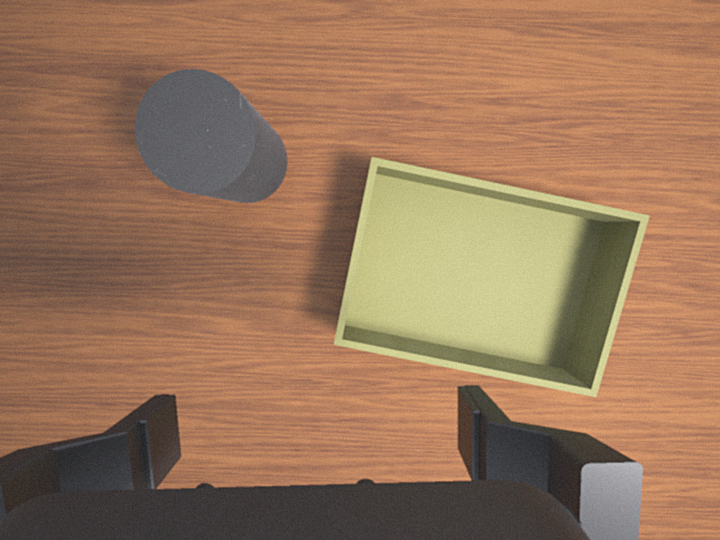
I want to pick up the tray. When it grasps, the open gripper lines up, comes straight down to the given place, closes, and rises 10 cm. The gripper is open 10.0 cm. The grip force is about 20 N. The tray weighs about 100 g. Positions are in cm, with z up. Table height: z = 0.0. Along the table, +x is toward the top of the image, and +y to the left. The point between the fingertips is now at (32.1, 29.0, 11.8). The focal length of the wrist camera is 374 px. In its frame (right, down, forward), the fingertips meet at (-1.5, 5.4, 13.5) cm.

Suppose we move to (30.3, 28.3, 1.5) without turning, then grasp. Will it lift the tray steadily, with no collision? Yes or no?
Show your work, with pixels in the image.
Open fingertips: (270, 367) and (427, 362)
Their height above the table: 1.5 cm
Way in: a finger hits the tray at (433, 357).
Answer: No
